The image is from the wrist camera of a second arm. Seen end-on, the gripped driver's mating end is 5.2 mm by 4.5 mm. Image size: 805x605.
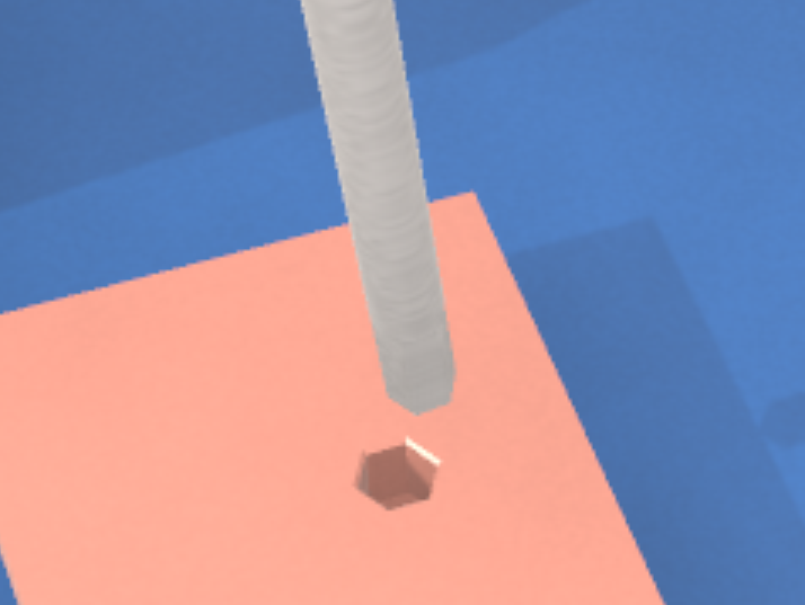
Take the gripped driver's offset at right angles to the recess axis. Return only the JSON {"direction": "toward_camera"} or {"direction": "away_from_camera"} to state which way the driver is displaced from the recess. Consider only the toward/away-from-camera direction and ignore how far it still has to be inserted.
{"direction": "away_from_camera"}

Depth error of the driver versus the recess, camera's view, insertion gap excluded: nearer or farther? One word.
farther

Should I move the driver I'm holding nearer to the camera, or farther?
I should move it nearer.

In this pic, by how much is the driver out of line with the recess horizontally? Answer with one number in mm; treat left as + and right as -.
-2 mm

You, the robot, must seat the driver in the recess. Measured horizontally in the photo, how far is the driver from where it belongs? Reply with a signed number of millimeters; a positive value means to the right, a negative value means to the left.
+2 mm

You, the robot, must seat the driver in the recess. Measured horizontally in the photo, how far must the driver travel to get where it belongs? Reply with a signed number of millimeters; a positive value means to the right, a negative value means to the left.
-2 mm

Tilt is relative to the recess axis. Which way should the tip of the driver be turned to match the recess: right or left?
Left

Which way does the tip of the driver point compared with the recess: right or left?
Right

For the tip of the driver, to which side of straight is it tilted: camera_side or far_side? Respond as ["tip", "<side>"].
["tip", "far_side"]
